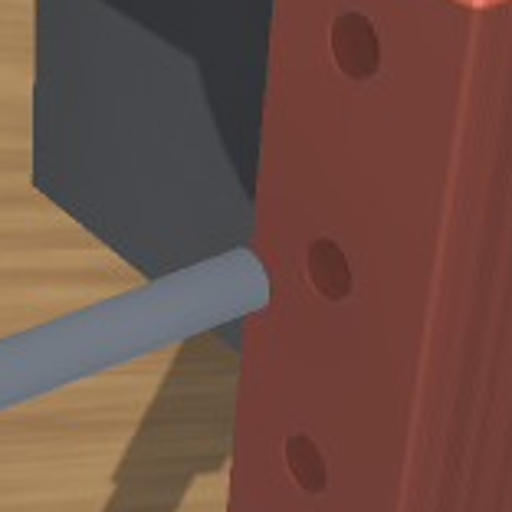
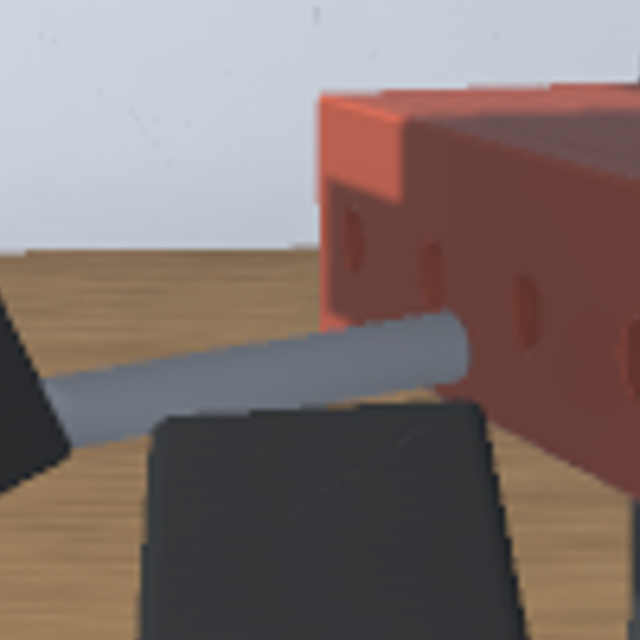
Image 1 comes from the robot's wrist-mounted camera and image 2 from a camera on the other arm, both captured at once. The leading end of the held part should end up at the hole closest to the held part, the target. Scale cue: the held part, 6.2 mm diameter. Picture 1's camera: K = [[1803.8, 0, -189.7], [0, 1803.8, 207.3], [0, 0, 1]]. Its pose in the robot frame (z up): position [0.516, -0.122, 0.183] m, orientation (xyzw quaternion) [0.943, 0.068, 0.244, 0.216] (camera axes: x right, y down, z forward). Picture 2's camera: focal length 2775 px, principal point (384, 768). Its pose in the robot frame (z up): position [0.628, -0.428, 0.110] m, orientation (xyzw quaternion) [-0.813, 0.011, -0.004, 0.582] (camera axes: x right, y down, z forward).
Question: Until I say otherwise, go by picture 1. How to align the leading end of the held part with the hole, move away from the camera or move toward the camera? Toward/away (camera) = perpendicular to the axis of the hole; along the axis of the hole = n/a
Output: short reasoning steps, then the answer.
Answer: Picture 1: tip at (254, 276), hole at (326, 270)
Picture 2: tip at (455, 345), hole at (525, 312)
Let g be the gap along the axis, d the offset away from picture 1's camera, and s the offset downward in picture 1
s ≈ -1.6 mm
In picture 1 it looks 6.6 mm out along the axis: 0.82 g + 0.58 d = 6.6
In picture 2 it looks 2.5 mm across the axis (down is positive): 0.87 d - 0.5 s = 2.5
Solving: g = 6.7 mm, d = 2.0 mm
Final answer: toward
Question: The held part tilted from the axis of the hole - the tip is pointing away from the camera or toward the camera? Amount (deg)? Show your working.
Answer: Tip at (254, 276)
20 mm back along its center line: (73, 346)
If it were straight, that would be at (80, 333)
The difference has a component of 12.4 px away from the camera
At about 4.9 px/mm, that's 12.4 / 4.9 = 2.5 mm
Its rear end leans asin(2.5 / 20) = 7° that way, so its tip points toward the camera
Final answer: toward, 7 degrees
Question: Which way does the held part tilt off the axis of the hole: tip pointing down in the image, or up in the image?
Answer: up
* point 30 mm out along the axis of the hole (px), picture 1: (64, 357)
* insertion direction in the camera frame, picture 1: [0.90, -0.26, 0.35]
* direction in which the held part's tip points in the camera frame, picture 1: [0.92, -0.32, 0.24]
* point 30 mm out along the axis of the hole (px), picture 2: (200, 333)
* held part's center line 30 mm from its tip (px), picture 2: (139, 399)
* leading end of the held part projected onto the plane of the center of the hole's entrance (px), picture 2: (525, 341)
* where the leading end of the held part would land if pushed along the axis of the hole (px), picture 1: (309, 258)
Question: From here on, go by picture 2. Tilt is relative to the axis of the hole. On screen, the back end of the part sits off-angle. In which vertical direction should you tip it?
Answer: Up
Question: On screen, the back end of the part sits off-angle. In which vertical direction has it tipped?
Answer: Down
